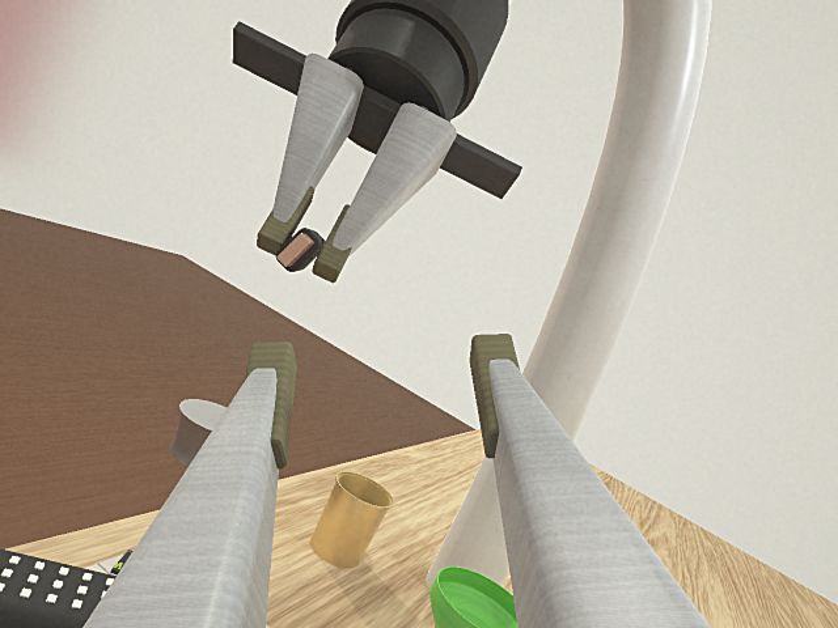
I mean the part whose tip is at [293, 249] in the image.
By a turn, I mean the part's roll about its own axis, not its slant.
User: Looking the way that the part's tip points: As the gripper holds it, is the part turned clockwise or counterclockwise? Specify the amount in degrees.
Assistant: counterclockwise, 20°
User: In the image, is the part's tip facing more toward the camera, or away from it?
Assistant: toward
